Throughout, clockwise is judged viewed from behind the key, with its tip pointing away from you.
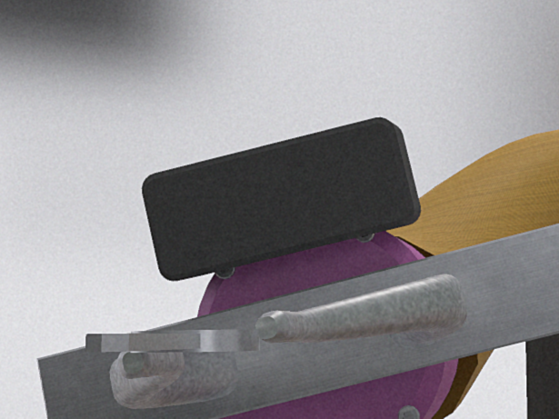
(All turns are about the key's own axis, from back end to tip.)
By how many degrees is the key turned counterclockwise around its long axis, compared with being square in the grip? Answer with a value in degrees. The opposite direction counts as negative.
13

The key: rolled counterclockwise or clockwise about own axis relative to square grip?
counterclockwise

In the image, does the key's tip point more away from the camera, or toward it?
toward
